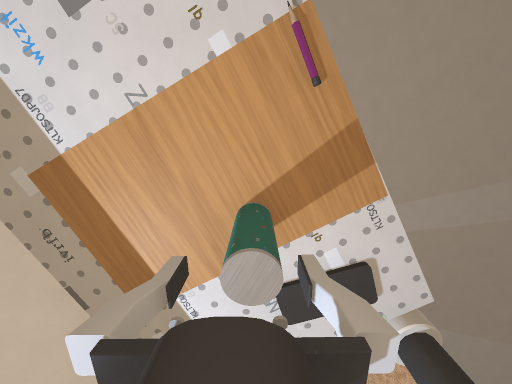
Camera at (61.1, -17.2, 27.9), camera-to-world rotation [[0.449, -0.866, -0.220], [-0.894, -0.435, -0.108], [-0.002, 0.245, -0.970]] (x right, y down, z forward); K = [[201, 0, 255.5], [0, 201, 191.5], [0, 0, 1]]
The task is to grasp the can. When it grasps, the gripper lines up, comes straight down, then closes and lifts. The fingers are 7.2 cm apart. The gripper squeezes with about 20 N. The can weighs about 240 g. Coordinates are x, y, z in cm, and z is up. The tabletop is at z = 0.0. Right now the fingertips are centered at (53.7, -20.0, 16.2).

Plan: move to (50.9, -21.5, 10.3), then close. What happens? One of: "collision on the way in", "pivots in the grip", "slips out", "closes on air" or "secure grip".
secure grip

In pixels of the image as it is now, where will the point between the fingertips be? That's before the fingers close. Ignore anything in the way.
(248, 256)

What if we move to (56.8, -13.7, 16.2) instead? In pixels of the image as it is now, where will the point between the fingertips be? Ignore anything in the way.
(169, 181)

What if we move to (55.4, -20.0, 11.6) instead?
(255, 216)

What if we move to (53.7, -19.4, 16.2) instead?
(234, 261)

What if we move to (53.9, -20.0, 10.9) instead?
(247, 228)
